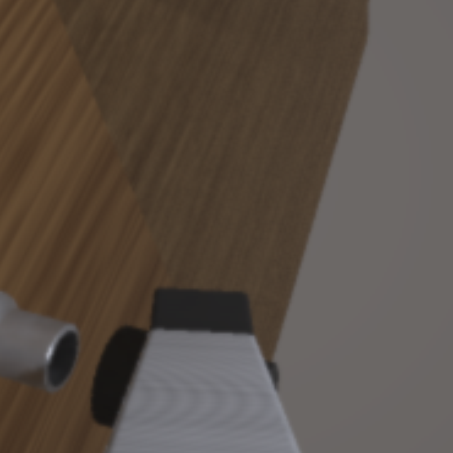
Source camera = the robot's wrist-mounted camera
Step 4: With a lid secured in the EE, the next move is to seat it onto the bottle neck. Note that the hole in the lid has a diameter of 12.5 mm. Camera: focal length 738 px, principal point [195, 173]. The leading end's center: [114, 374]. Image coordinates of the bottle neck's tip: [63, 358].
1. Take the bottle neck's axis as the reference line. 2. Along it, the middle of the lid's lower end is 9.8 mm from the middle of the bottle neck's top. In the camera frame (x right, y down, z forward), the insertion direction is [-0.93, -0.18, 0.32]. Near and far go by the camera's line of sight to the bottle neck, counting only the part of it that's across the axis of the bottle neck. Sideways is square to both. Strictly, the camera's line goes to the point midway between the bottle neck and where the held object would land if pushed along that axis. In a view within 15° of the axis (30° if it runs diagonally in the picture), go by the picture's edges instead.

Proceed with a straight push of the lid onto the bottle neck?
Yes. It's lined up and straight, so slide it straight on.

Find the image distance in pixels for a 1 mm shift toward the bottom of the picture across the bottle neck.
6.0

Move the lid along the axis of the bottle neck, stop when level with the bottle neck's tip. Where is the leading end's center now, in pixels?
[63, 358]

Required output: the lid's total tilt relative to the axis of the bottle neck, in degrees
1

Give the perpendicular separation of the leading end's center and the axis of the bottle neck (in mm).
0.1
